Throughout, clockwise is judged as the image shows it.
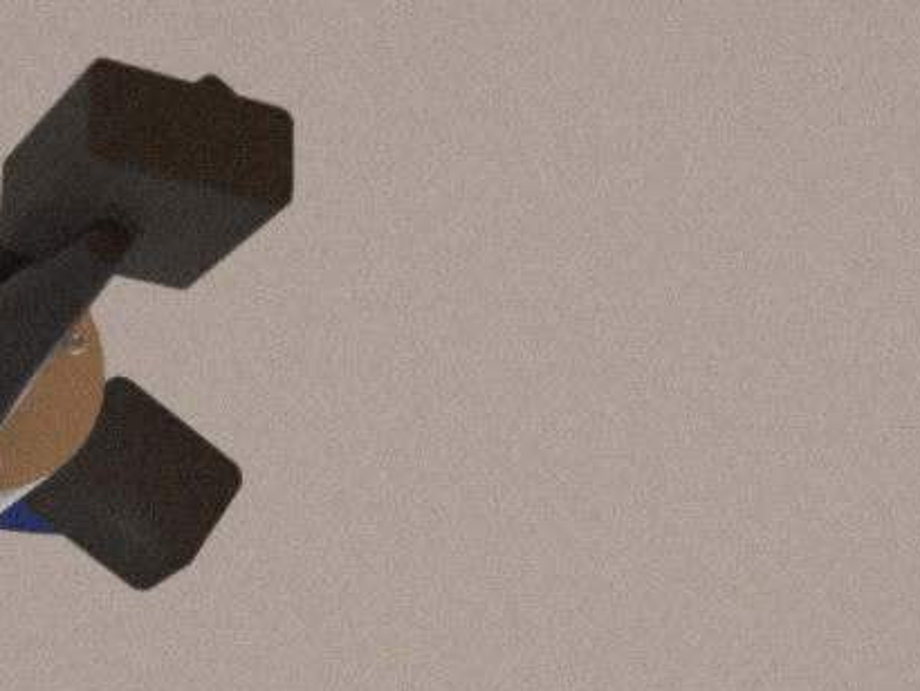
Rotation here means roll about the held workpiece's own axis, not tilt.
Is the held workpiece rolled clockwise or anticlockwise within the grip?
Anticlockwise
